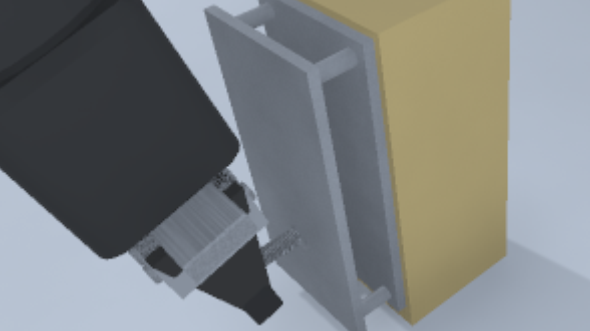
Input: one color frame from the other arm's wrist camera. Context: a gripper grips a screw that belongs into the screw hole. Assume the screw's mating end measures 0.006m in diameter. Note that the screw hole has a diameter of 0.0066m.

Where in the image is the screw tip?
(295, 236)

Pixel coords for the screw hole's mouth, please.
(299, 237)

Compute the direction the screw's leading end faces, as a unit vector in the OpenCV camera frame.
[0.72, -0.48, 0.50]

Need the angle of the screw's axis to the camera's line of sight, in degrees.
69°

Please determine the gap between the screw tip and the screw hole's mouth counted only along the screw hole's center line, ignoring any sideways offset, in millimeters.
1.9 mm

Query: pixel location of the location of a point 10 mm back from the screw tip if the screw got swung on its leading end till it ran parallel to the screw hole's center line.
(268, 252)

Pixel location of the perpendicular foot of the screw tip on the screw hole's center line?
(294, 240)

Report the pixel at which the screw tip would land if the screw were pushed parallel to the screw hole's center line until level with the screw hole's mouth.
(300, 233)

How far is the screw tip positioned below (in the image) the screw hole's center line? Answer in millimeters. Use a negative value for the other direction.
-0.9

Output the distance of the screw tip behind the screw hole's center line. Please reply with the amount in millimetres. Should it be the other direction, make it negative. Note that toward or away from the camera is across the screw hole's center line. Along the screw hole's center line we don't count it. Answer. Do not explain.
-3.3

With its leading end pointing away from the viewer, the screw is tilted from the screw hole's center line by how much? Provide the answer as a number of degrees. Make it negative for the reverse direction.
3
